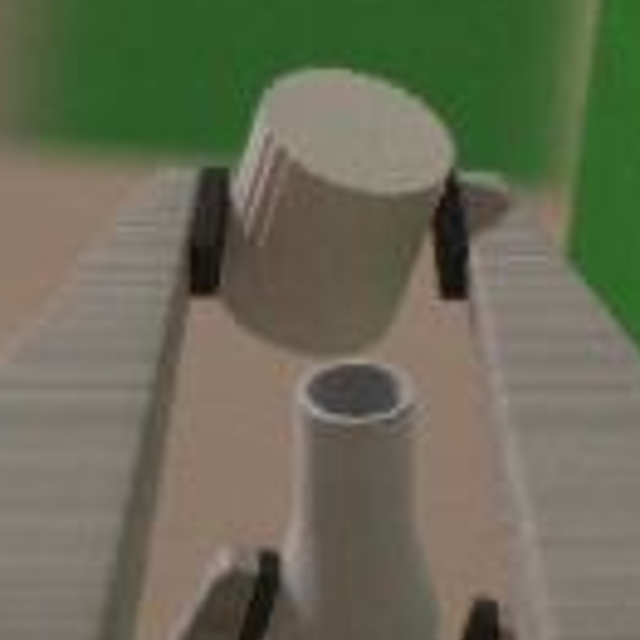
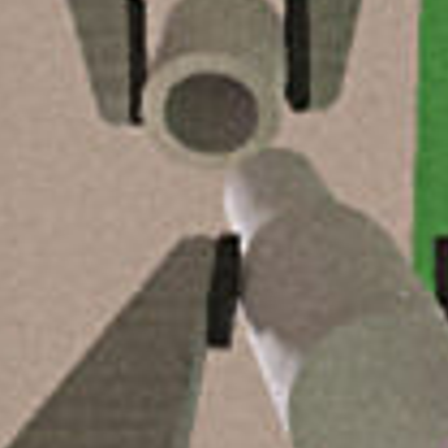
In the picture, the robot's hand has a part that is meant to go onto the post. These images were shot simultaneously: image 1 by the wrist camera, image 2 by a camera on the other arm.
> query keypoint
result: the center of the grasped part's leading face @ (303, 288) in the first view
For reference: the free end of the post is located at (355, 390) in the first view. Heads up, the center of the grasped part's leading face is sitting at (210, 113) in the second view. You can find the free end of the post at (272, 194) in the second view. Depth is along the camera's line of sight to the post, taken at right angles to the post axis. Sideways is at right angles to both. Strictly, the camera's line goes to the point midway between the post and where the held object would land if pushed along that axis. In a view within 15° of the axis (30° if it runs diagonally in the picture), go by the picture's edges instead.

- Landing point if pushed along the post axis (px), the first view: (302, 421)
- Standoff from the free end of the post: 15 mm
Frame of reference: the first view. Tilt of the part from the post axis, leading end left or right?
Left
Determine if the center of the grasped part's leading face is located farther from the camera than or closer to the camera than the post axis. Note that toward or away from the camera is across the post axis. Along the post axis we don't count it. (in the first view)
Closer
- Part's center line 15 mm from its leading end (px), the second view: (221, 57)
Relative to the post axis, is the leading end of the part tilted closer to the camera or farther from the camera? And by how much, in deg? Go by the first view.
Farther, 13°
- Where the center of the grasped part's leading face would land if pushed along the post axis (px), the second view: (230, 153)
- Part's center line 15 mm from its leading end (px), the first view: (344, 168)
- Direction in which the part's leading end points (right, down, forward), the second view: [-0.04, 0.47, -0.88]
